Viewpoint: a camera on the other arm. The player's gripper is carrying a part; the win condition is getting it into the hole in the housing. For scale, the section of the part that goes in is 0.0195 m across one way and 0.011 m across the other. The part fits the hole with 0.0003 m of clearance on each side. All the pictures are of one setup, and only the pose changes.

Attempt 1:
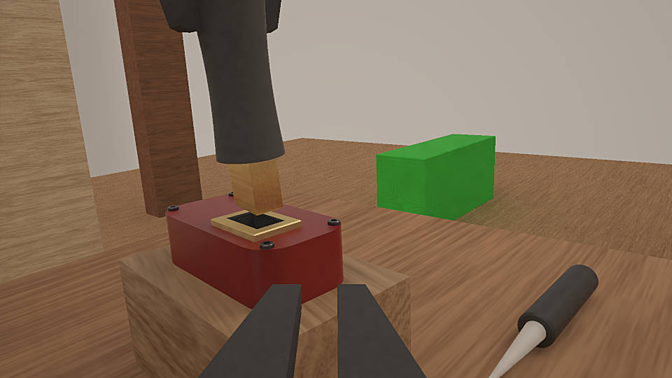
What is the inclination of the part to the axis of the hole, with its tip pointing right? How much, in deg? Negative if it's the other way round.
3
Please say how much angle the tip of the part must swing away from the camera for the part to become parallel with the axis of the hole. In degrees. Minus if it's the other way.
-2
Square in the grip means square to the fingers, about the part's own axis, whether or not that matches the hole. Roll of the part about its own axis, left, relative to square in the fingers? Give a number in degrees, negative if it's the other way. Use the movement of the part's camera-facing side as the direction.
9
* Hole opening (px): [255, 219]
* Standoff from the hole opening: 5 mm

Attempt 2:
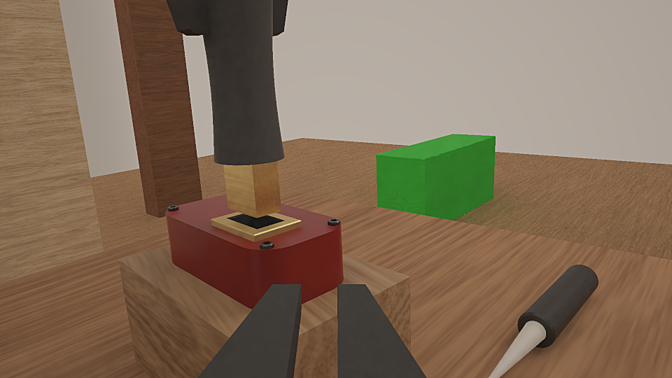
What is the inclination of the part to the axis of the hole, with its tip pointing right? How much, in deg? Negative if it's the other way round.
0
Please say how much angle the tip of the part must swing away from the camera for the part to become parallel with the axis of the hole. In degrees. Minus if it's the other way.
0
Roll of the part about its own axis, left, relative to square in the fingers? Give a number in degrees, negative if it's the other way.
0
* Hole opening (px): [255, 219]
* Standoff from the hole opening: 4 mm

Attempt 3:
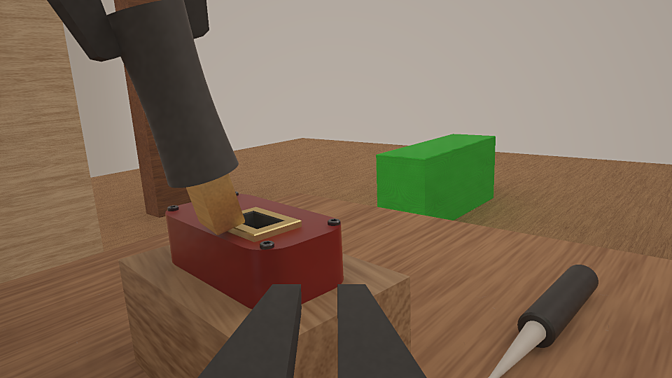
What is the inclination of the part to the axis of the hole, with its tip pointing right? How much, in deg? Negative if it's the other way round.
12
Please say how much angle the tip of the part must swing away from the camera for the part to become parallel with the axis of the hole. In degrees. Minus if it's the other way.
-4
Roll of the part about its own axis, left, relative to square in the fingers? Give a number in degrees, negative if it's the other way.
10
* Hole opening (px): [255, 219]
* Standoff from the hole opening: 1 mm

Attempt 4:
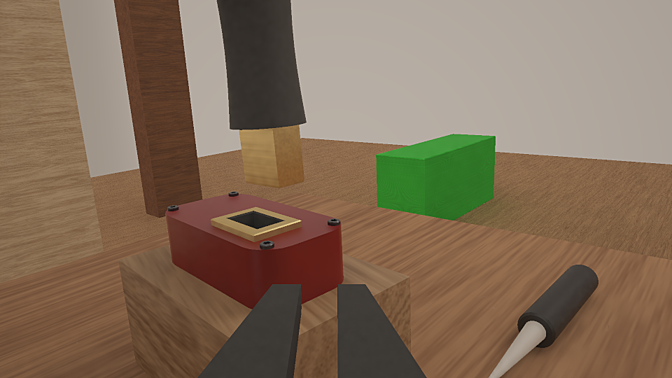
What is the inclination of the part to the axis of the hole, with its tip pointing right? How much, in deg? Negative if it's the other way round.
2
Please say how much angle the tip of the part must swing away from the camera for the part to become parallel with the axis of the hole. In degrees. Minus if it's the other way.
1
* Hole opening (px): [255, 219]
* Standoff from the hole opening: 17 mm

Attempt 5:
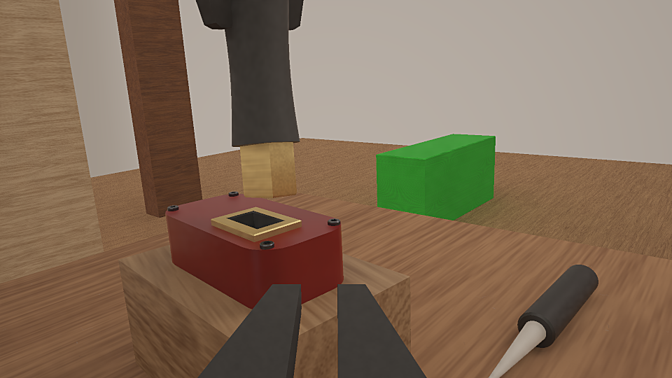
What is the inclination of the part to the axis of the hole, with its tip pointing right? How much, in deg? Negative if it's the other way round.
0
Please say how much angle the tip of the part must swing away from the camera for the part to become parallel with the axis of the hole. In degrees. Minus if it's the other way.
10
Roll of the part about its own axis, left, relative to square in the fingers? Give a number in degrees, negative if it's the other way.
0
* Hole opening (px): [255, 219]
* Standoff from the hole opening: 8 mm
